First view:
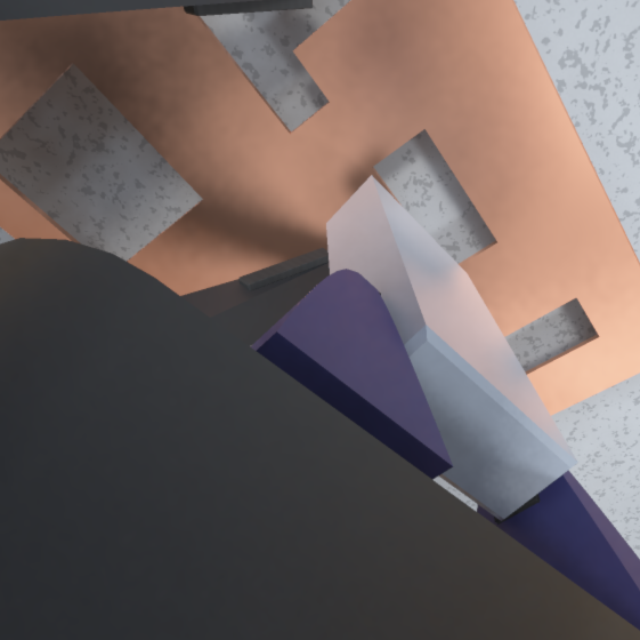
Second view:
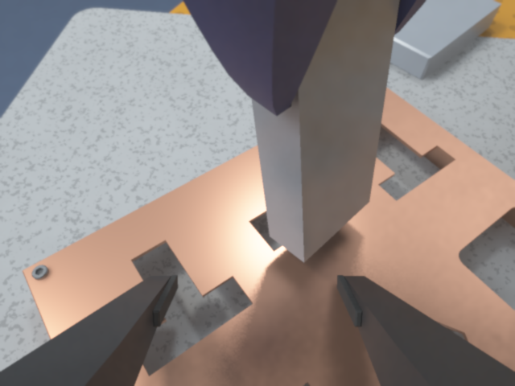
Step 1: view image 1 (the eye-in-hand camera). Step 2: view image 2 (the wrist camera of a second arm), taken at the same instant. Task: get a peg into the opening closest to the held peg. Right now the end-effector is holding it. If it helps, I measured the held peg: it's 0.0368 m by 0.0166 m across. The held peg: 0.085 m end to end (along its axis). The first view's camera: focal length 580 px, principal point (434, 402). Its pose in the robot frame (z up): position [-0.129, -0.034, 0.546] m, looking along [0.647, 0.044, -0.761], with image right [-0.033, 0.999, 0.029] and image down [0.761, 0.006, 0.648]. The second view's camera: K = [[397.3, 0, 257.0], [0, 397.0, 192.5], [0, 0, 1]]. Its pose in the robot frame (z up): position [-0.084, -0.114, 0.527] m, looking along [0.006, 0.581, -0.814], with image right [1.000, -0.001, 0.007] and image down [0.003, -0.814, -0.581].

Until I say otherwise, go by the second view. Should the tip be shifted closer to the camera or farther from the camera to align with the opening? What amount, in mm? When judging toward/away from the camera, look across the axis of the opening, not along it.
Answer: Farther, 8 mm

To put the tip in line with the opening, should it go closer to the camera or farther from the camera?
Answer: Farther

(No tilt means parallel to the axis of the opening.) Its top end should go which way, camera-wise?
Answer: Toward the camera.

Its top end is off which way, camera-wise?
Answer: Away from the camera.

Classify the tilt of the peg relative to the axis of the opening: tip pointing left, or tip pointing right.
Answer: Right

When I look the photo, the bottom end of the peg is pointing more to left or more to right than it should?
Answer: right

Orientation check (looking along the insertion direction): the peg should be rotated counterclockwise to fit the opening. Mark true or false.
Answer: False

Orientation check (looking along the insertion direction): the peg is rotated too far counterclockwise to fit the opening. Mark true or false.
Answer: True
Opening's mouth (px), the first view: (437, 206)
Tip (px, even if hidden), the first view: (399, 247)
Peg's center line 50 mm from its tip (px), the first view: (430, 333)
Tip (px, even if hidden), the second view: (320, 220)
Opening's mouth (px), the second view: (297, 213)
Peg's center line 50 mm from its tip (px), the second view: (322, 107)
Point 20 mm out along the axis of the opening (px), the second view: (302, 183)
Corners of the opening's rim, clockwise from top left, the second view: (248, 221), (318, 178), (344, 205), (273, 251)
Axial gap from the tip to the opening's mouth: 11 mm
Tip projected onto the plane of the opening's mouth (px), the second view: (316, 235)
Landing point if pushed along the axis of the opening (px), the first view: (399, 230)

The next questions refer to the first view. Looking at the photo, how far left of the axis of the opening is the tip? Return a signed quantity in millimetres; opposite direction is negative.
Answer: 11
